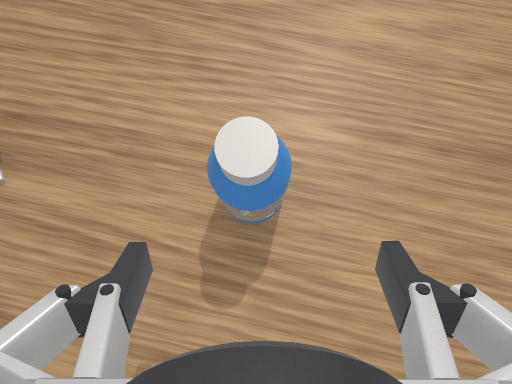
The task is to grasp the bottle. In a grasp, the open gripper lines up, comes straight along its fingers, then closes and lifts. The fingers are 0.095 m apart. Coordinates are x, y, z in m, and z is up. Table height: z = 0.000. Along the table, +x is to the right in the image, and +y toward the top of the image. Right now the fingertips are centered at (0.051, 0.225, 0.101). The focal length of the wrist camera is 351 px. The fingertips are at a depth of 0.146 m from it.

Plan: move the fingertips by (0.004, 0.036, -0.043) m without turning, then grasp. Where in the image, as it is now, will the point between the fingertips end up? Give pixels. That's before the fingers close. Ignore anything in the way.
(269, 192)

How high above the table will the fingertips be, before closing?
0.057 m

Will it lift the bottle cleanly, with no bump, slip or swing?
Yes

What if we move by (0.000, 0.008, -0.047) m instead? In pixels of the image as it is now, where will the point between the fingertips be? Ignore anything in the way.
(263, 242)

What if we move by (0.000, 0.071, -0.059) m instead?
(262, 142)
